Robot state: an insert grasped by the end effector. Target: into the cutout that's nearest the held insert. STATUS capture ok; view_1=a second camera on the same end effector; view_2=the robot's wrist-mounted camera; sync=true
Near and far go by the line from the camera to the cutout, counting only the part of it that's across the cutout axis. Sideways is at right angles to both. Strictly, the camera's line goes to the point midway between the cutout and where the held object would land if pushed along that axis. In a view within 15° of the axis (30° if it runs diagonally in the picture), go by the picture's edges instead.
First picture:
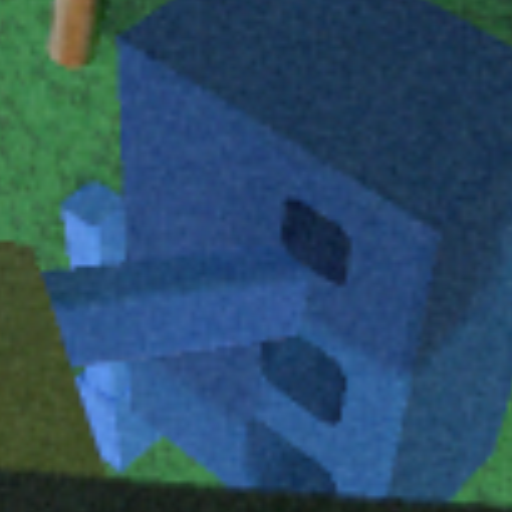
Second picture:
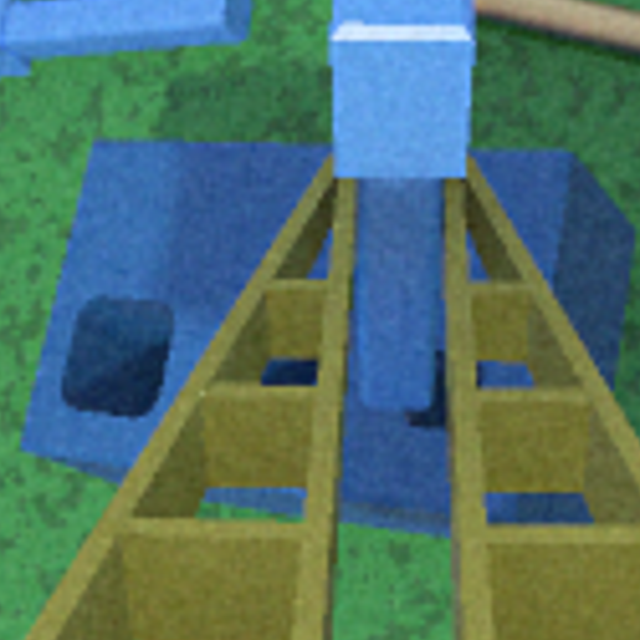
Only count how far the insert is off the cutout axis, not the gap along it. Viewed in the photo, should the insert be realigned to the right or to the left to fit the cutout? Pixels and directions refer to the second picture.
Right

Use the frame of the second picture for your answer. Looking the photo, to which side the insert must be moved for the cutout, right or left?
Right

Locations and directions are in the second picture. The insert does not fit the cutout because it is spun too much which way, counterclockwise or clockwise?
counterclockwise

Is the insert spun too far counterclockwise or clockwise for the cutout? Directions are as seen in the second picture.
Counterclockwise

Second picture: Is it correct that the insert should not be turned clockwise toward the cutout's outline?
No

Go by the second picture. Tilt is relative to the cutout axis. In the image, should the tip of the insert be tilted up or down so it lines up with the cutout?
up

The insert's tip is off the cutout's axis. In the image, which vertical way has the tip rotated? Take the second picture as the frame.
Down

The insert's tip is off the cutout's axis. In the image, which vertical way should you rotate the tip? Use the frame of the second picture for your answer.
Up

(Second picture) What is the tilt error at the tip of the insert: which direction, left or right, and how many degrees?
Left, 22°
